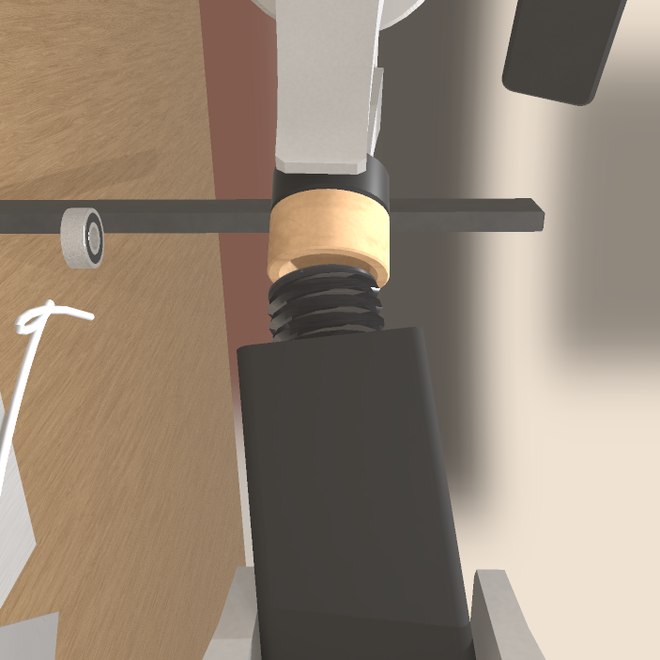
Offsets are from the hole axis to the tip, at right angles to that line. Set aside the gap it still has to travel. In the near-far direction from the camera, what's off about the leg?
It's too near the camera.

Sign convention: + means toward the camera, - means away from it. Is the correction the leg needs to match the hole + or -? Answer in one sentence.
The correction is -.

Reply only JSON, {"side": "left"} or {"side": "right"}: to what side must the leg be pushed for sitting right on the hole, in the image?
{"side": "right"}

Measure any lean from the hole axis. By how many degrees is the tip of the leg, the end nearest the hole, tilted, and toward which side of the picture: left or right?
8° to the left

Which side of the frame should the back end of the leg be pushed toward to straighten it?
Left
